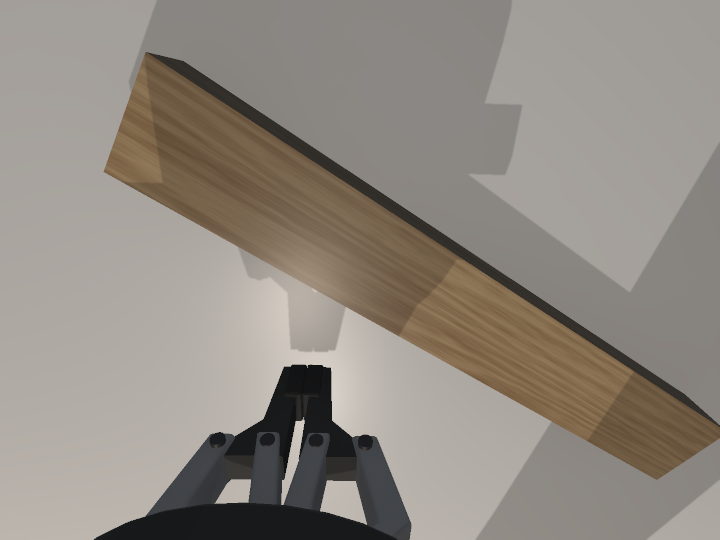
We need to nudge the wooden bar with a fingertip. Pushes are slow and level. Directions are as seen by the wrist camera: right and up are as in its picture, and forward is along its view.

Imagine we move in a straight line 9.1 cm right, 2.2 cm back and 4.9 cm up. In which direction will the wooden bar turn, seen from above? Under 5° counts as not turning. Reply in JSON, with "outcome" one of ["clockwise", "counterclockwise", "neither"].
{"outcome": "clockwise"}

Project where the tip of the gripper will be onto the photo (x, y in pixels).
(561, 255)

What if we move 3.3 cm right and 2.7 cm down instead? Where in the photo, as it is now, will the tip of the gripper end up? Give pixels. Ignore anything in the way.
(389, 444)

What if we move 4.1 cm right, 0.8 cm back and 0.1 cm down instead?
(409, 386)

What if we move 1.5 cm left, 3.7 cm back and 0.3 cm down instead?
(239, 423)
